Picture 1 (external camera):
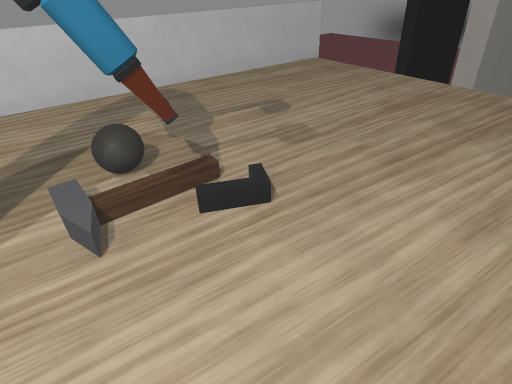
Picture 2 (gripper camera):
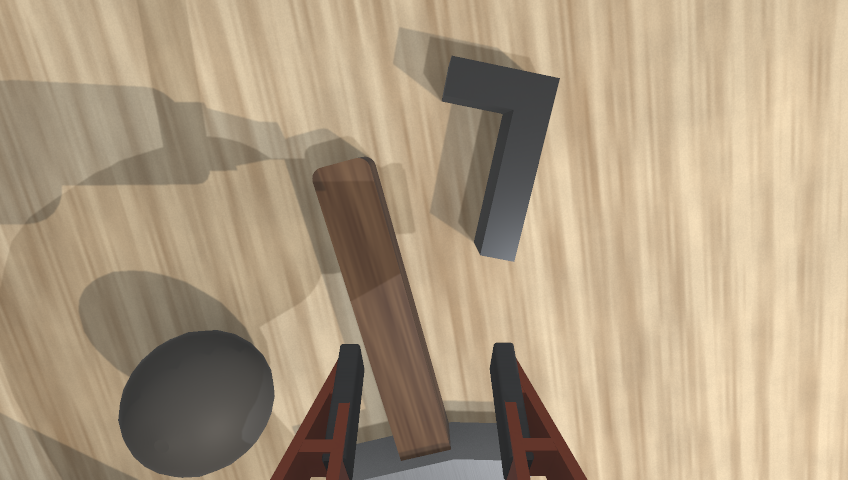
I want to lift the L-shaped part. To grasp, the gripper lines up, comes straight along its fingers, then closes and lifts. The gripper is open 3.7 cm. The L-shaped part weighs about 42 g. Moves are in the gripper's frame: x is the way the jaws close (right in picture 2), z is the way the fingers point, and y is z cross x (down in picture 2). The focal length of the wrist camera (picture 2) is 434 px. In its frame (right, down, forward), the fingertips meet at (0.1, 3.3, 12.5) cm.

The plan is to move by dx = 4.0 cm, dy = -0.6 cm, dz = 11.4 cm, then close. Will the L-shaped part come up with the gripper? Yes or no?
Yes
